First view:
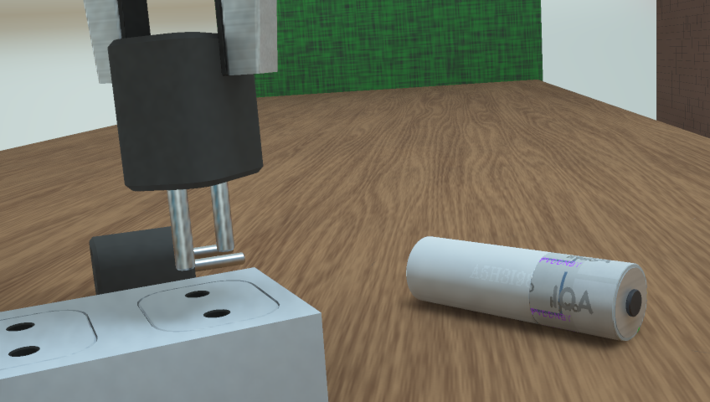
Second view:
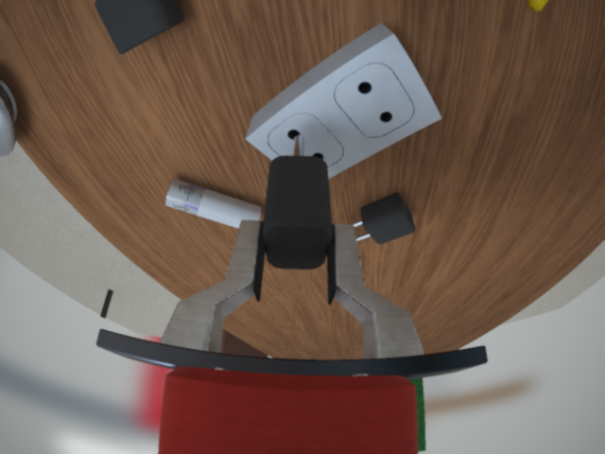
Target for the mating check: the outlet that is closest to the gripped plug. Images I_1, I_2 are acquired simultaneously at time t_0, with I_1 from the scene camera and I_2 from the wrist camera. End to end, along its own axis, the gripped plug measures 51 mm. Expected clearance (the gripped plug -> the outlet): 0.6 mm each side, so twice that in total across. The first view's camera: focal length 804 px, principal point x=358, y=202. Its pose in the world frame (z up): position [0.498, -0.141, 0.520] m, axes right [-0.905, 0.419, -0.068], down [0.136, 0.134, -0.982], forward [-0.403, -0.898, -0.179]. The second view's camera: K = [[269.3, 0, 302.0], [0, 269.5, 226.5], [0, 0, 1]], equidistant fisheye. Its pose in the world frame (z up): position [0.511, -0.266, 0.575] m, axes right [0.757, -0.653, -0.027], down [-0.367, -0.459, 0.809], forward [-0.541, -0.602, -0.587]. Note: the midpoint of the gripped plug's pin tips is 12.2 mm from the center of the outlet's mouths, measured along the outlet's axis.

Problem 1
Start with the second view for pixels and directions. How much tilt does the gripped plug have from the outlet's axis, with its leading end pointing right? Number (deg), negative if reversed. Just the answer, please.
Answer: -1

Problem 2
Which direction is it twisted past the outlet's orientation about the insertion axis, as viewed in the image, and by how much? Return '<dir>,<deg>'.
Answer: clockwise,43

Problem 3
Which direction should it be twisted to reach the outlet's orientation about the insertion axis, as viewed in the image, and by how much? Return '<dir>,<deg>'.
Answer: counterclockwise,43

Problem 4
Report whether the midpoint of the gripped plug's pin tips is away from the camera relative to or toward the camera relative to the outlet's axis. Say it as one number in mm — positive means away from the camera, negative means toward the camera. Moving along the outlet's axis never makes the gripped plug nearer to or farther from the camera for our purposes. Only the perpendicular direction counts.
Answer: -4

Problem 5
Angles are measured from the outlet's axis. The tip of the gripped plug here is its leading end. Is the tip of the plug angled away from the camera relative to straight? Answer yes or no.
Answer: no

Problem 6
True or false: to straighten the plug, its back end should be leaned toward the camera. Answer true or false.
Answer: true

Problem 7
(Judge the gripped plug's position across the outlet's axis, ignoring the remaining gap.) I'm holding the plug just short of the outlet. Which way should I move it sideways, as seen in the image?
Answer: Right.

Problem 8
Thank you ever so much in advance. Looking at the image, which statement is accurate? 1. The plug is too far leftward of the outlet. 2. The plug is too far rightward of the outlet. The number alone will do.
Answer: 1
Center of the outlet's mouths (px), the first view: x=206, y=303
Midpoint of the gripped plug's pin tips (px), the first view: x=206, y=259
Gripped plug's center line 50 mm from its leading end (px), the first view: x=182, y=42
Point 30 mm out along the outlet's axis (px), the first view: x=193, y=181
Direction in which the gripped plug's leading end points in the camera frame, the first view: [0.08, 0.99, 0.14]
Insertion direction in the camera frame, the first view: [0.07, 0.98, 0.18]
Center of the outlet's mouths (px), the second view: x=306, y=146
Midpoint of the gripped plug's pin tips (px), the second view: x=298, y=154
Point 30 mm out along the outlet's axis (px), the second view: x=305, y=187
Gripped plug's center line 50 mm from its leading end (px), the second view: x=296, y=248
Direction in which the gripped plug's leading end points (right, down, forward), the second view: [0.00, -0.83, 0.56]
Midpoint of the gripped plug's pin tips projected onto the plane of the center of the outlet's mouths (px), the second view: x=299, y=139
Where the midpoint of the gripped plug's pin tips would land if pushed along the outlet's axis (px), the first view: x=212, y=309

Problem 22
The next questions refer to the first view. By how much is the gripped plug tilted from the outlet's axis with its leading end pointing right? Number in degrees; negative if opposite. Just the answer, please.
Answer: 0

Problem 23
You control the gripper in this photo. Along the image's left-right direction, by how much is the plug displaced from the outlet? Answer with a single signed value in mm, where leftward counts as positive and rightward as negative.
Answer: -1 mm

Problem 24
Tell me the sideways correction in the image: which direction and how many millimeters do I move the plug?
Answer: Left, 1 mm

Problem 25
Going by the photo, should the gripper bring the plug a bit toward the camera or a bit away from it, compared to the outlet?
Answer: A bit away from the camera, 5 mm.
